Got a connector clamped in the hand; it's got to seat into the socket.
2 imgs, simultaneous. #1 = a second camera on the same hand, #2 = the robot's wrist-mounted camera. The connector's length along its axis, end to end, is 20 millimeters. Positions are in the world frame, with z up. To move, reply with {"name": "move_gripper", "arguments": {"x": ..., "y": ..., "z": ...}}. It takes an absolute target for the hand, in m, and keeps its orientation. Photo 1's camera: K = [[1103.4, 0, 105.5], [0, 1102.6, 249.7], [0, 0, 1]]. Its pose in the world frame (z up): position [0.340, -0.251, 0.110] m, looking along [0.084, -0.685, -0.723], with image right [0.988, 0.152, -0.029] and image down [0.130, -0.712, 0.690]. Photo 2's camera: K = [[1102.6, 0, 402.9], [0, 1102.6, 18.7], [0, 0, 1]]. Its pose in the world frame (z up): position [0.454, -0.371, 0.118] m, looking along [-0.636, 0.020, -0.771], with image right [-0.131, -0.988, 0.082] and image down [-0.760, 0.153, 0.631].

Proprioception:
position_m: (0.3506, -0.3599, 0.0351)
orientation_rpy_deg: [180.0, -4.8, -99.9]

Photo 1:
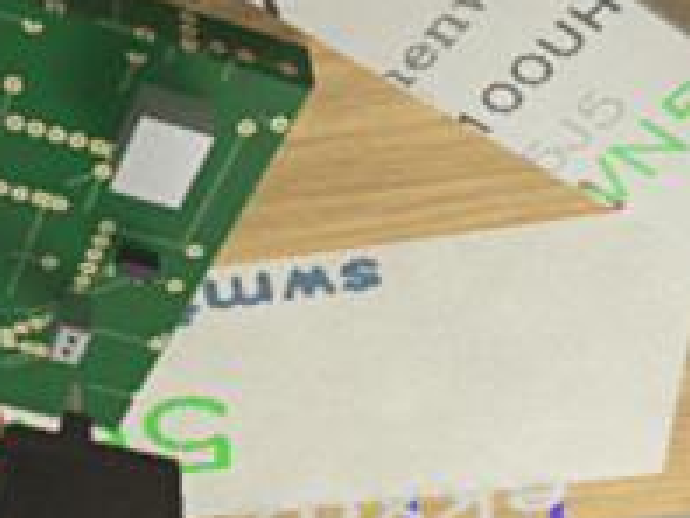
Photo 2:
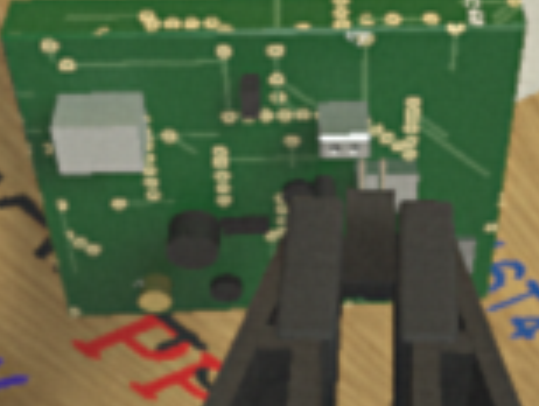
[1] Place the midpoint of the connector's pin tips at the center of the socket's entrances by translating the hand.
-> {"name": "move_gripper", "arguments": {"x": 0.3492, "y": -0.3563, "z": 0.0307}}
